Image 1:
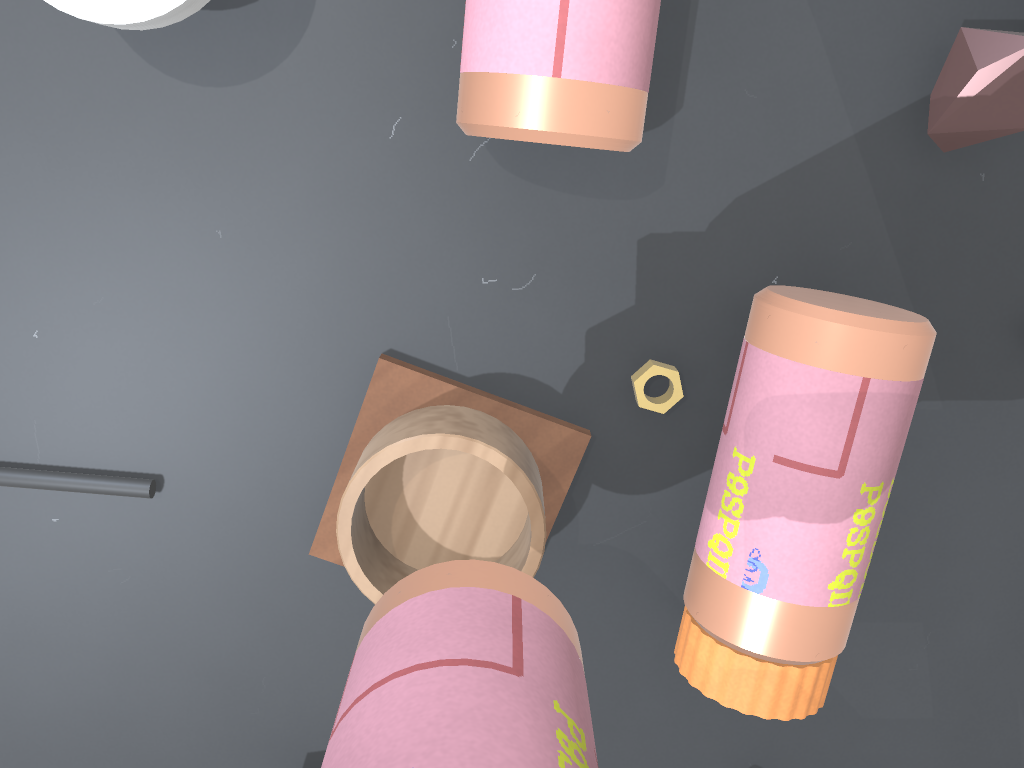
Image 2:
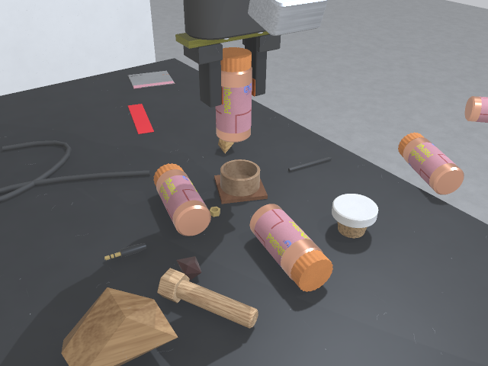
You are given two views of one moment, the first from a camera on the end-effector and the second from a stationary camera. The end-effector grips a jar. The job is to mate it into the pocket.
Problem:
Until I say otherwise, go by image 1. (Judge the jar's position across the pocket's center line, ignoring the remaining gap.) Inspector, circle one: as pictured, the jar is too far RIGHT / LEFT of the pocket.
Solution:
Right

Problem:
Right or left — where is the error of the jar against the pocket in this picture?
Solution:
Right

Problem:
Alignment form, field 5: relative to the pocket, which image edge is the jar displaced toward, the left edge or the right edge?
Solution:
Right edge
